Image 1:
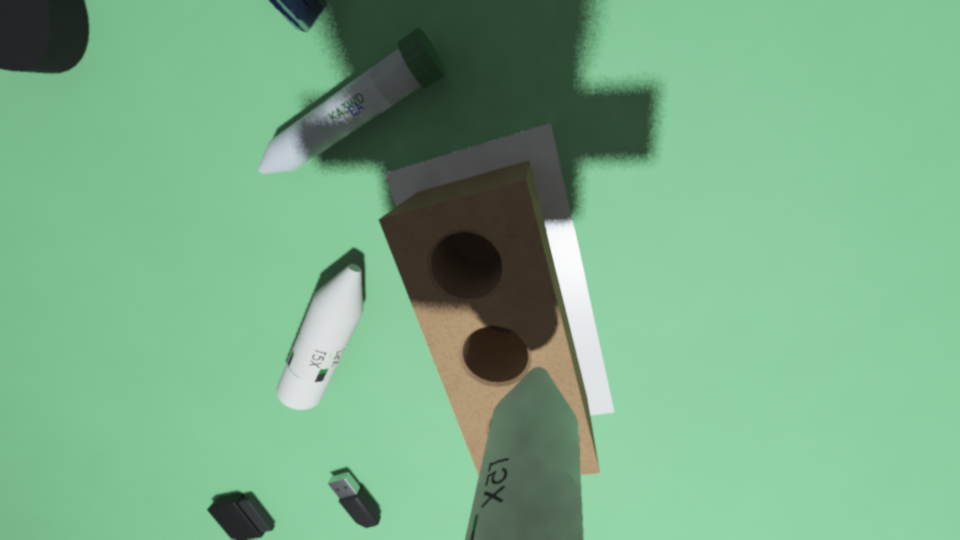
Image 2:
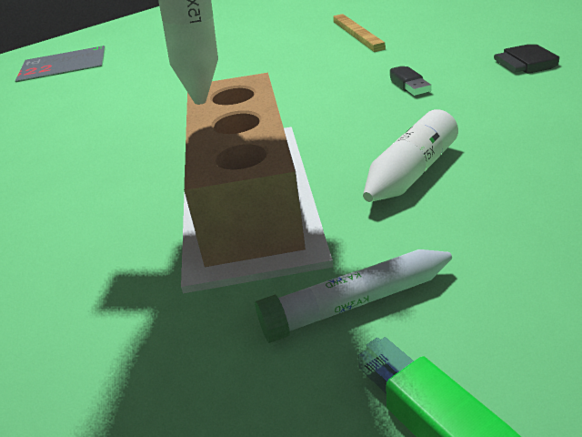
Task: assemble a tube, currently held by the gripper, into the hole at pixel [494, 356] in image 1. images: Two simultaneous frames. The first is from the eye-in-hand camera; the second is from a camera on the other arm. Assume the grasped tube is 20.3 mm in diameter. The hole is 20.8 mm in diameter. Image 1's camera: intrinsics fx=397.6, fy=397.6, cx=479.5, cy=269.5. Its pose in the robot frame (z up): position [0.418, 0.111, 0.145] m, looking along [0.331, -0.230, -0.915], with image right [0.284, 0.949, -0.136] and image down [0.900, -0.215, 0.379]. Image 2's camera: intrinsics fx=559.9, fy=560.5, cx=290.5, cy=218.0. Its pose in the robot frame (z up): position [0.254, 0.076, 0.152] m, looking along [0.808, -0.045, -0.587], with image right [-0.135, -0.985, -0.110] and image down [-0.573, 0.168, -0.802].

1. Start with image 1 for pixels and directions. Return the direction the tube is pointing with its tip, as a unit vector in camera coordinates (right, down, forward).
[0.19, -0.42, 0.89]
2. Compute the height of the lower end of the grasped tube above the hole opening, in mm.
11.8
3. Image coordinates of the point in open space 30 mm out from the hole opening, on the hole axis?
(482, 428)
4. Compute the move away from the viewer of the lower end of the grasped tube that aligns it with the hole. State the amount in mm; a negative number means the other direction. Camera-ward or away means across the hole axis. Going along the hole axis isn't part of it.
+4.2
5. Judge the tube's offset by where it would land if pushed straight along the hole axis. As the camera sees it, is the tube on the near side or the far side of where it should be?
the near side
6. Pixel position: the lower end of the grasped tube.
(539, 374)
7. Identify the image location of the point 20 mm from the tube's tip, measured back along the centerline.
(533, 430)
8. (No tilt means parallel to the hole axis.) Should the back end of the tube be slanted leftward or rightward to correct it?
It should be slanted rightward.
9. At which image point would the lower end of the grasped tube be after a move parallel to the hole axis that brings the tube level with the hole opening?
(539, 350)
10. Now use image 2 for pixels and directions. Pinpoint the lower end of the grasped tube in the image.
(200, 102)
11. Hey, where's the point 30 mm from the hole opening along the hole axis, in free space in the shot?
(224, 56)
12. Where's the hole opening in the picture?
(236, 121)
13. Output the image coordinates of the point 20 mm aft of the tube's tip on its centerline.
(193, 56)
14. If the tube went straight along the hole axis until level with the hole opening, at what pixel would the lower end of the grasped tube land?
(205, 126)
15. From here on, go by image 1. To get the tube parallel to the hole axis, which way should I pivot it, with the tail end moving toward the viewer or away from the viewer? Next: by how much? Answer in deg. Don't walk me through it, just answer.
3° toward
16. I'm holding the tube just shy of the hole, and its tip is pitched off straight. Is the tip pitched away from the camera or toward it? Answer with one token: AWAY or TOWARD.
TOWARD
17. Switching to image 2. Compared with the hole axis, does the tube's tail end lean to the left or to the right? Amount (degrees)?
4° right
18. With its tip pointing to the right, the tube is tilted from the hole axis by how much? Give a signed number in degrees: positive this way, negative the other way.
-4
